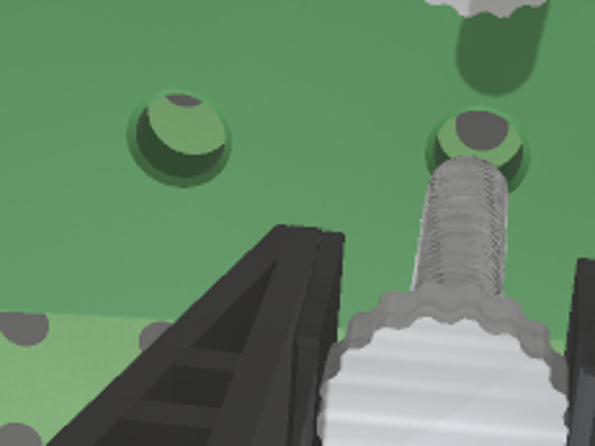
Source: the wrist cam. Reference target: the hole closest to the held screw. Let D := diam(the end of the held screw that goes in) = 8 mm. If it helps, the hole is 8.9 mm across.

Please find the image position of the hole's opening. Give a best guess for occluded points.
[477, 155]
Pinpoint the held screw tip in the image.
[467, 191]
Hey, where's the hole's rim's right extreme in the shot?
[522, 159]
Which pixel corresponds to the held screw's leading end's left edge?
[428, 187]
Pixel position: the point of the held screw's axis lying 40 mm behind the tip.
[446, 396]
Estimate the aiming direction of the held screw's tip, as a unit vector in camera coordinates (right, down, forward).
[0.01, -0.43, 0.91]
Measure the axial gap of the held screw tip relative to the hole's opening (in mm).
7 mm
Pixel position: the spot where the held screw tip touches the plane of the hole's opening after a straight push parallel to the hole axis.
[470, 165]
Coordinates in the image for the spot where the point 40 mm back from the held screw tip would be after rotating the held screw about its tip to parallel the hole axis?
[446, 396]
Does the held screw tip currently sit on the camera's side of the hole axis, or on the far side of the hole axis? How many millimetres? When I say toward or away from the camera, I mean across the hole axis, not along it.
Far side, 1 mm
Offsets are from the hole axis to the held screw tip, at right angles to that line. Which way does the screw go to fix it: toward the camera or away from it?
Toward the camera, 1 mm.
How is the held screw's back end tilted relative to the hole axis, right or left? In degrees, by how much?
0 degrees
